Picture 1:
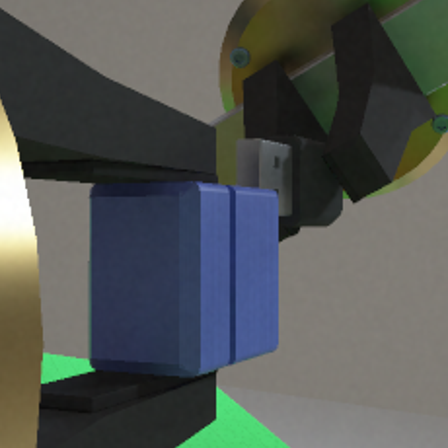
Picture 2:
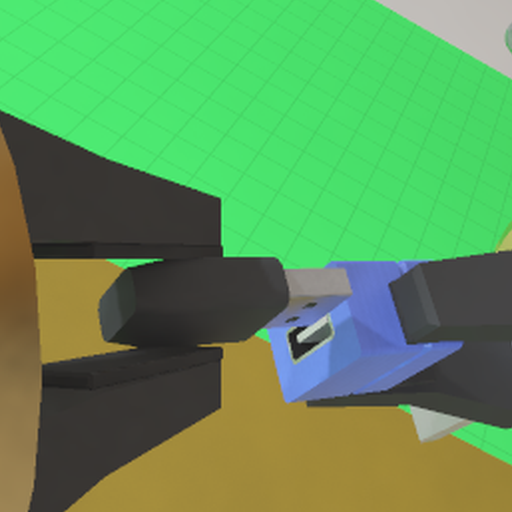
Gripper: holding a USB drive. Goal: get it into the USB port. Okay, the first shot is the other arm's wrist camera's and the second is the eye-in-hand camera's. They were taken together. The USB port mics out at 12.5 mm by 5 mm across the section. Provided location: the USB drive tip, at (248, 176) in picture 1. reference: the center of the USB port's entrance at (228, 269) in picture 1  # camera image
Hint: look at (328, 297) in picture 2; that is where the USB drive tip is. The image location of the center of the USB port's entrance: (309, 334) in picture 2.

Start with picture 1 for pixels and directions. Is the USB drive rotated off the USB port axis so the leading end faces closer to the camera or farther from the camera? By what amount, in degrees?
0 degrees
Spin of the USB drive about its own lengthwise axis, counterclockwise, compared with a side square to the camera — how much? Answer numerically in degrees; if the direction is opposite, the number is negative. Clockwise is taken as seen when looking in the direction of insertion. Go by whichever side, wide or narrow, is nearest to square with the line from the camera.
-8
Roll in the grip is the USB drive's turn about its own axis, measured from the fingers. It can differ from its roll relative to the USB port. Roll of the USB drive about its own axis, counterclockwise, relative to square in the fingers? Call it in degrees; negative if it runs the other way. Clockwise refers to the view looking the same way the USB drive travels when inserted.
26
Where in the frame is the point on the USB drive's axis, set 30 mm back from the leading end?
(320, 185)
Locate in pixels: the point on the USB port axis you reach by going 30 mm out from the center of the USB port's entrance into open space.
(307, 262)
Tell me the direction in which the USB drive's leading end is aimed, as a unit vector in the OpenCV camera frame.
[-0.37, -0.01, -0.93]
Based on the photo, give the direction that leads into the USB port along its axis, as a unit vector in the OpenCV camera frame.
[-0.37, -0.01, -0.93]
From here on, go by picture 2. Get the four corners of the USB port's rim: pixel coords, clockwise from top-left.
(287, 334), (325, 305), (332, 334), (294, 361)
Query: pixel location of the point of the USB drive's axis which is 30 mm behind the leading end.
(142, 304)
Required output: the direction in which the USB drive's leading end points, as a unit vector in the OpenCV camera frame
[0.79, 0.02, 0.62]
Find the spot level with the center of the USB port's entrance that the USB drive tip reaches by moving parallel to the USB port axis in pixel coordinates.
(355, 296)
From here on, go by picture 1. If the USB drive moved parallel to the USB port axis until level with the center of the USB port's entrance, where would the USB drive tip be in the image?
(231, 174)
